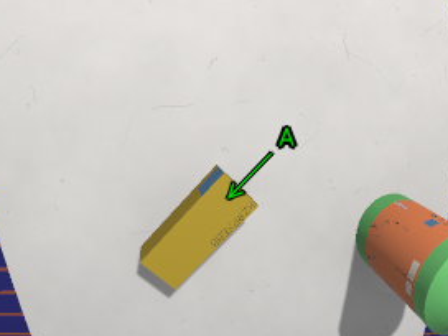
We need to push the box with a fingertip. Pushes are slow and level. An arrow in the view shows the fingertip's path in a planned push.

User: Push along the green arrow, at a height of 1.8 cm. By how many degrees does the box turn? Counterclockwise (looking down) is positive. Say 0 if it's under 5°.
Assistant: 0
